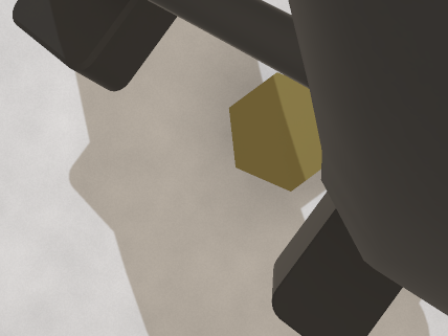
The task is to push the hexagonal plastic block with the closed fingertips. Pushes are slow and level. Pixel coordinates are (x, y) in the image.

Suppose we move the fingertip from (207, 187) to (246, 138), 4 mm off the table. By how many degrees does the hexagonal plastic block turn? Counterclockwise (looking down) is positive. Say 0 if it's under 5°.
-10
